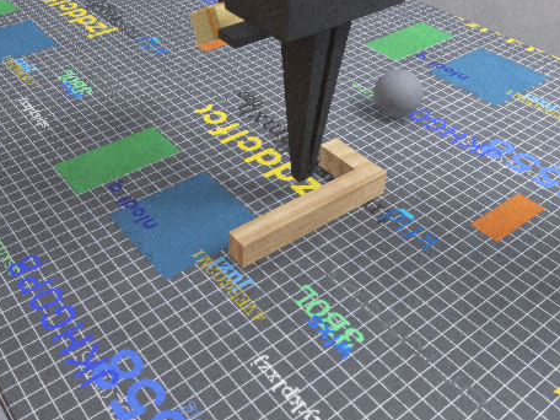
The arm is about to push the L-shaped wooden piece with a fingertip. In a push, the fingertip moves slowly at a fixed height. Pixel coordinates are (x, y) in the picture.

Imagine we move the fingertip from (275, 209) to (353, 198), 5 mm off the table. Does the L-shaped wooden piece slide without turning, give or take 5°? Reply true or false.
true
